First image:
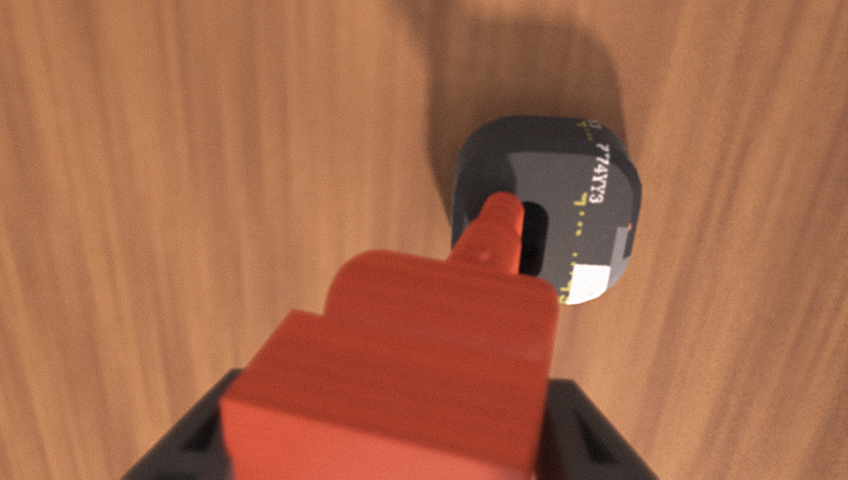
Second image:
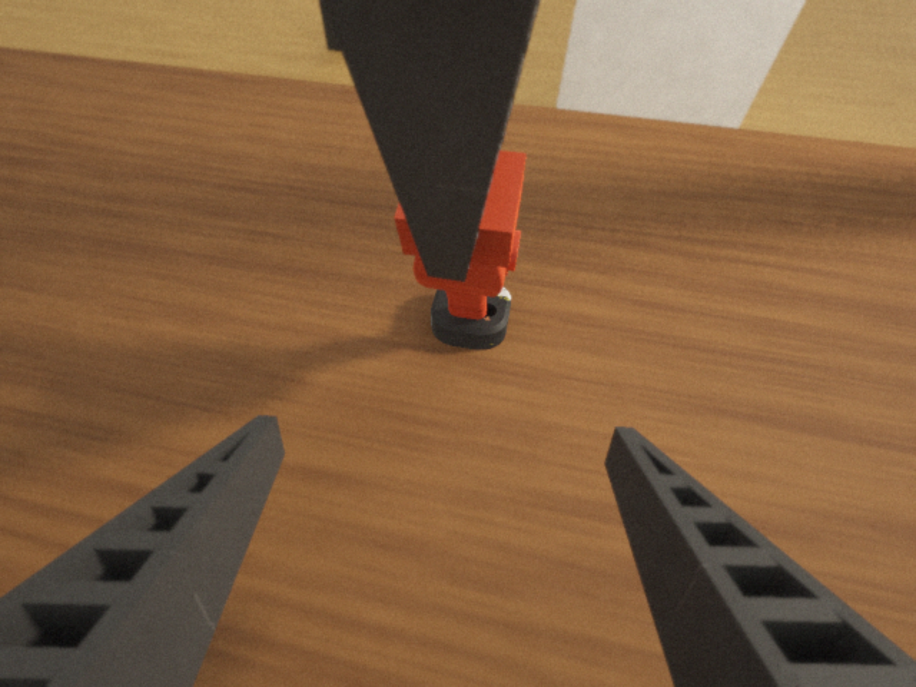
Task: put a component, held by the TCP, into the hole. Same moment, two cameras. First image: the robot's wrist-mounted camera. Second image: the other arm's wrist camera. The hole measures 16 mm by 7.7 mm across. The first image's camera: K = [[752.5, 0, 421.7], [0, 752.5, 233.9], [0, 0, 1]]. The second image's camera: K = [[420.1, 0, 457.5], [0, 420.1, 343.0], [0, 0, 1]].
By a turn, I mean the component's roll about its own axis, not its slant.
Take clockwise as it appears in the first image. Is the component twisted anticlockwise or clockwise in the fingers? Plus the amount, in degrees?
0°

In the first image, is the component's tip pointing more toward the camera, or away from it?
away
